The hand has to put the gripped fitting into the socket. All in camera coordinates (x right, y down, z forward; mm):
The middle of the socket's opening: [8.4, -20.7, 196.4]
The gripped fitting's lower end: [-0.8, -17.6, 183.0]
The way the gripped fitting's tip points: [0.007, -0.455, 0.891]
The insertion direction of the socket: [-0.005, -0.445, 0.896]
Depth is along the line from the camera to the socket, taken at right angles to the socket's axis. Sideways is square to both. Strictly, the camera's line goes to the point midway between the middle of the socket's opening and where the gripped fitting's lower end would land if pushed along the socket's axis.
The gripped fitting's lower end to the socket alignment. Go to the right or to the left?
Right
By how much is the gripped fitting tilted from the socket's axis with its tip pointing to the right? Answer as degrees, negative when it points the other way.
1
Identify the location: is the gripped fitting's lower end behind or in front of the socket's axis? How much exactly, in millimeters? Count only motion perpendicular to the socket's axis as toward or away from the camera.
In front, 4 mm
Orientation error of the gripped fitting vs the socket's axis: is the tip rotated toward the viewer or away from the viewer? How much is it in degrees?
Toward, 1 degree
